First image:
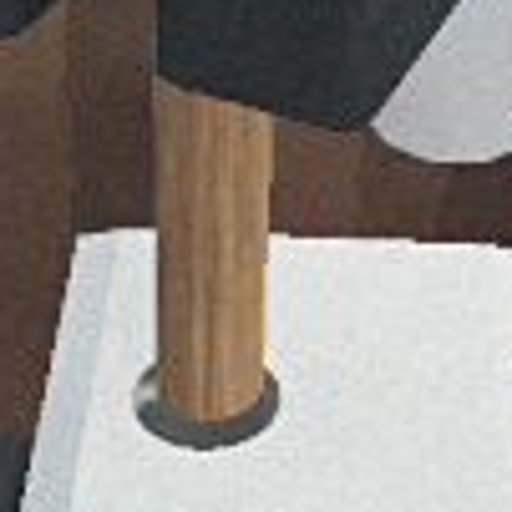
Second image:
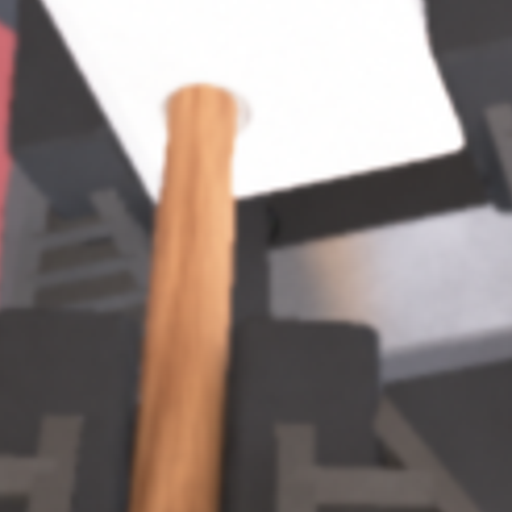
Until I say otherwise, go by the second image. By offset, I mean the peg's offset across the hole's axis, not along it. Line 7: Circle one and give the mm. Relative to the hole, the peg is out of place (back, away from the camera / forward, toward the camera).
Forward, toward the camera, 0.7 mm
